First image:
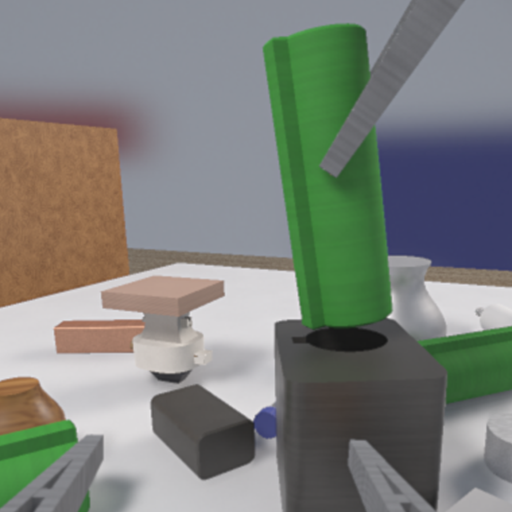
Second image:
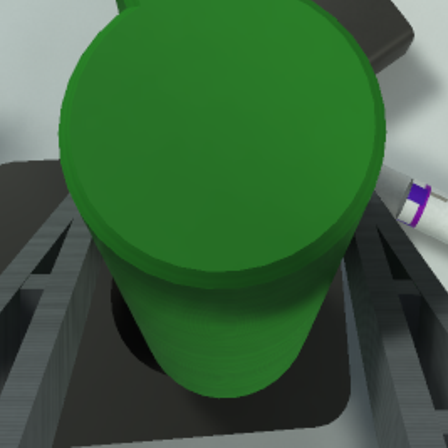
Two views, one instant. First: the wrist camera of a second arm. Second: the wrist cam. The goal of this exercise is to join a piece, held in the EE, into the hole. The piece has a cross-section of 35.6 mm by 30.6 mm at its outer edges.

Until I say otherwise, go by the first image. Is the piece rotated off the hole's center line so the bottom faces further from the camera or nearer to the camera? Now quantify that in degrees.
further, 1°
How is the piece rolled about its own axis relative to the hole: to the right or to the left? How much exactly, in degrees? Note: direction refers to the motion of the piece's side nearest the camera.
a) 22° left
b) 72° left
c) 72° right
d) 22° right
d
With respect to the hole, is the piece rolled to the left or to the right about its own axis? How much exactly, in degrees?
right, 22°
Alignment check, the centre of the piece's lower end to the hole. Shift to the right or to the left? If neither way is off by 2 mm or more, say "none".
left
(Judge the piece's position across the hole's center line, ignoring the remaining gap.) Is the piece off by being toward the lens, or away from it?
Away from the lens, 7.1 mm.
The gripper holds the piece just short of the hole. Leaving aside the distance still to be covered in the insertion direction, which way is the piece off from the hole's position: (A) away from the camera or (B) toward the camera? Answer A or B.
A
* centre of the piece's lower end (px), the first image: (353, 316)
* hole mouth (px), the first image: (346, 338)
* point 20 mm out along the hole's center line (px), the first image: (347, 286)
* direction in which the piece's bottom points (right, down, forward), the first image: [0.15, 0.96, 0.25]
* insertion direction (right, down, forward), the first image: [0.02, 0.97, 0.25]
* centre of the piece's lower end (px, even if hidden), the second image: (227, 307)
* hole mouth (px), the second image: (192, 289)
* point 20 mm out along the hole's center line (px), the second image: (188, 283)
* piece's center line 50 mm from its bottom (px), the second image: (226, 242)
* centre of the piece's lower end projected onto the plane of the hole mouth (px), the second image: (227, 308)
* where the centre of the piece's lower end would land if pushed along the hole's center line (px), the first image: (352, 333)
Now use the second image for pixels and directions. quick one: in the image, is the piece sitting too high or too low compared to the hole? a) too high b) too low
b
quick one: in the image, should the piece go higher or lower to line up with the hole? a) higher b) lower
a
